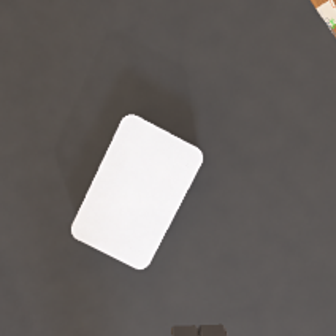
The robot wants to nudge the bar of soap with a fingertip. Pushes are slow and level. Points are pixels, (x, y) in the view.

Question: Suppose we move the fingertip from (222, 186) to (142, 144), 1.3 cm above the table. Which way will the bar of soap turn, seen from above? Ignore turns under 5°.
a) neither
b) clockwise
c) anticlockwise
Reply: c
